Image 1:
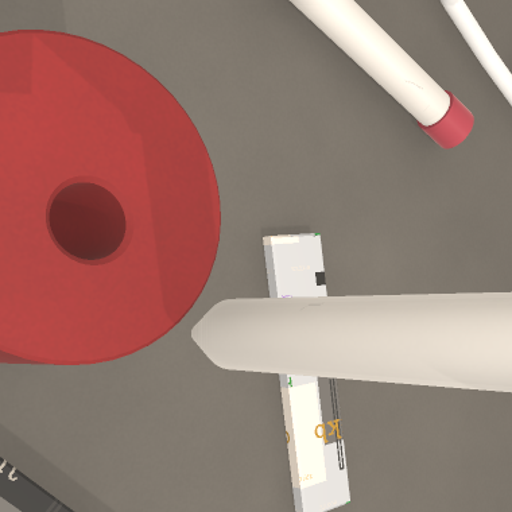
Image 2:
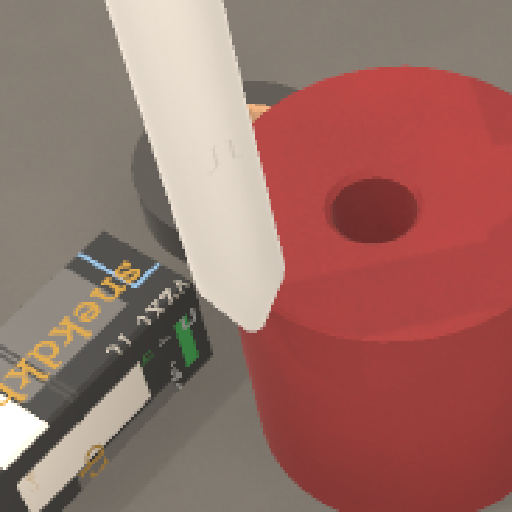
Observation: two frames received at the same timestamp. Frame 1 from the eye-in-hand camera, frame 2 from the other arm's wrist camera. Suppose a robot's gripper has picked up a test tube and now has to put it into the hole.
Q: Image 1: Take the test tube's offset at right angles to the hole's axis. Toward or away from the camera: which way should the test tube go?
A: Toward the camera
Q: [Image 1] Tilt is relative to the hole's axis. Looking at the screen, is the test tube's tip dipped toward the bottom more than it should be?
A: No
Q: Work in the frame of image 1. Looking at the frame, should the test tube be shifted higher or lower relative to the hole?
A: Higher
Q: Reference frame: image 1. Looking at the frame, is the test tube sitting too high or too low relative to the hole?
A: Too low
